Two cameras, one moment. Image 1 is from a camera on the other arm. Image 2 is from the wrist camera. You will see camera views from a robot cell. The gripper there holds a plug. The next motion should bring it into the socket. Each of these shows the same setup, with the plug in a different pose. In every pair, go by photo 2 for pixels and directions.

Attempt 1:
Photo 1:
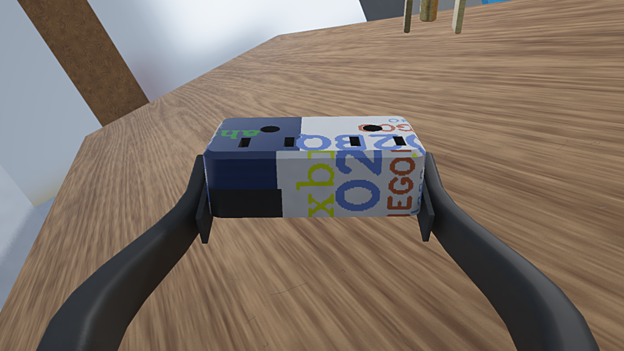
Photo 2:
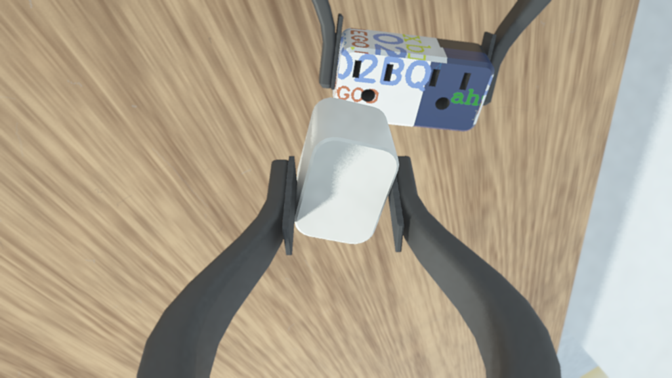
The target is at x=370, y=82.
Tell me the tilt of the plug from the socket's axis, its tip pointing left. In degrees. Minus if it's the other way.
2
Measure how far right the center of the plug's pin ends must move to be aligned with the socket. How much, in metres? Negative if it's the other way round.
0.0134
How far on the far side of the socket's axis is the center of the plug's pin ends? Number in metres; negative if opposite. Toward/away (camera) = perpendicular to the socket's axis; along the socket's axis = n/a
-0.0016
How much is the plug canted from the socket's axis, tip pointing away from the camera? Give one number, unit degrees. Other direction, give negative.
7
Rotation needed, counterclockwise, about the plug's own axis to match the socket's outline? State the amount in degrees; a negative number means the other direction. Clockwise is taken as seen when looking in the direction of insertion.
7
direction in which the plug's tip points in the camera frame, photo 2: [-0.04, -0.55, 0.83]

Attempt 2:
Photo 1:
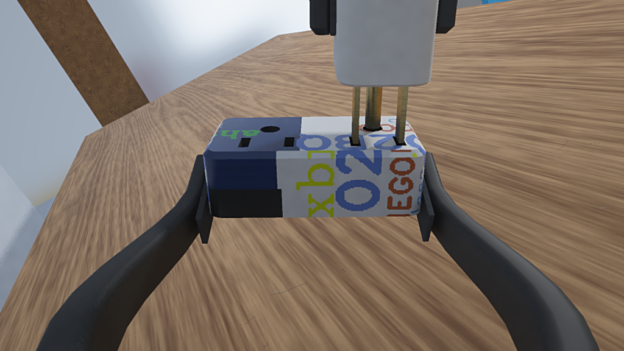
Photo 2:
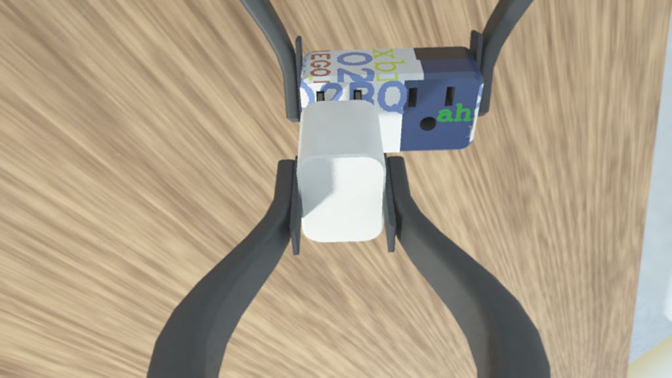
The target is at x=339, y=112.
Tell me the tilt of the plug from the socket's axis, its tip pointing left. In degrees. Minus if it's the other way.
0
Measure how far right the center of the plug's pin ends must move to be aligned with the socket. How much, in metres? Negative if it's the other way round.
0.0000
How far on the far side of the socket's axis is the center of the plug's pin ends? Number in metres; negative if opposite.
0.0000
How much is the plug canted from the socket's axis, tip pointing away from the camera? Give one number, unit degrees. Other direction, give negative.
0
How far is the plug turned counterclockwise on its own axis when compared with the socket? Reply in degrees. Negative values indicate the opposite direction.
0
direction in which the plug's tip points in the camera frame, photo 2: [-0.01, -0.67, 0.74]

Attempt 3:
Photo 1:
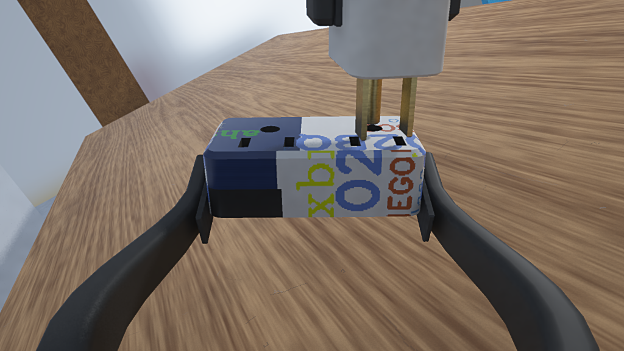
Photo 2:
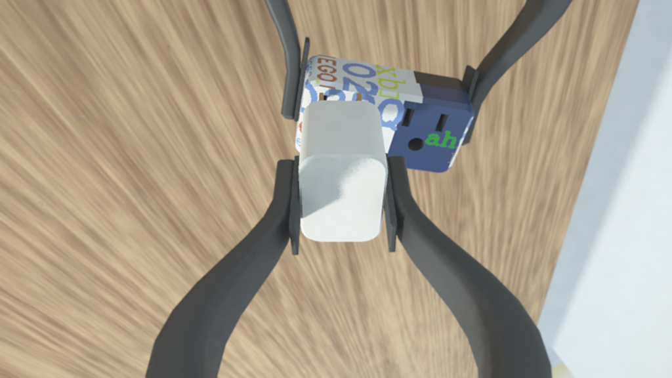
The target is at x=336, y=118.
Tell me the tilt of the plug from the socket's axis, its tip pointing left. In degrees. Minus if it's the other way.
0
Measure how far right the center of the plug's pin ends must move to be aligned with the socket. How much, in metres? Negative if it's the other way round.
-0.0010
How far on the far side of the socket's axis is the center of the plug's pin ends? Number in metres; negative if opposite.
-0.0048
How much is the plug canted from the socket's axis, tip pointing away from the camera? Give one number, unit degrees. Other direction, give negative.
0
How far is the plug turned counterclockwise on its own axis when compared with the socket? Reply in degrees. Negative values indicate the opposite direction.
10
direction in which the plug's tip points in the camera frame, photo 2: [-0.01, -0.67, 0.74]

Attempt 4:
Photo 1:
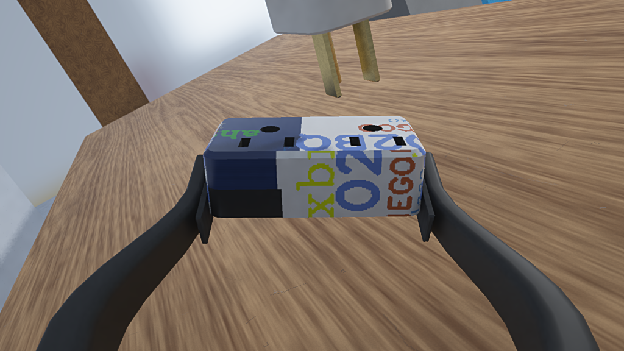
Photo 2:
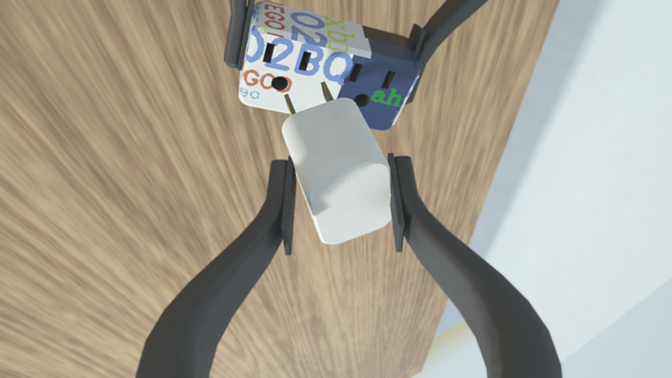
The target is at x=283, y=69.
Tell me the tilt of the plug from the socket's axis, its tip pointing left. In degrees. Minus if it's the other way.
13
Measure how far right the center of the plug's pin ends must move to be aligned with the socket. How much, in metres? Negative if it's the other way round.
-0.0078
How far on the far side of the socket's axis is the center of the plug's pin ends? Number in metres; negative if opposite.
0.0056
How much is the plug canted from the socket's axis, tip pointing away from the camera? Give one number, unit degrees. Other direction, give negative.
-4
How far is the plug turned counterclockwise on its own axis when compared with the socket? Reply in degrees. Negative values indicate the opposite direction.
27
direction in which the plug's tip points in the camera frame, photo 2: [-0.32, -0.74, 0.59]

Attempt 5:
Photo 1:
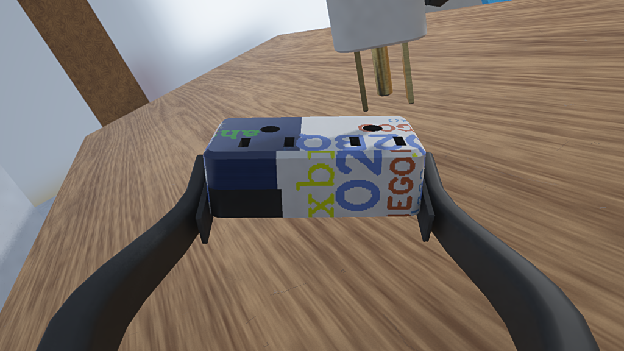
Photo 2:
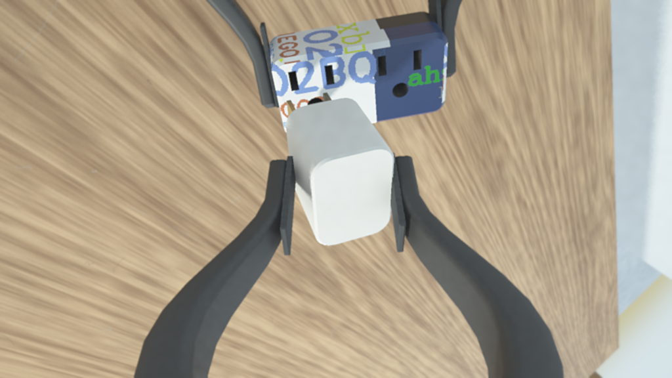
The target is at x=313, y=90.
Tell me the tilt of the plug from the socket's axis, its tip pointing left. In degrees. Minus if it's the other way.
11
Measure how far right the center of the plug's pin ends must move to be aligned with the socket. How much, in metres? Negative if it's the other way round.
0.0037
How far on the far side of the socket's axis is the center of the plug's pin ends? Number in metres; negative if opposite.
0.0040
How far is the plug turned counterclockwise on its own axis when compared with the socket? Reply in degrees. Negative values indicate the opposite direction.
-4
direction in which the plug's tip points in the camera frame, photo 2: [-0.33, -0.62, 0.71]
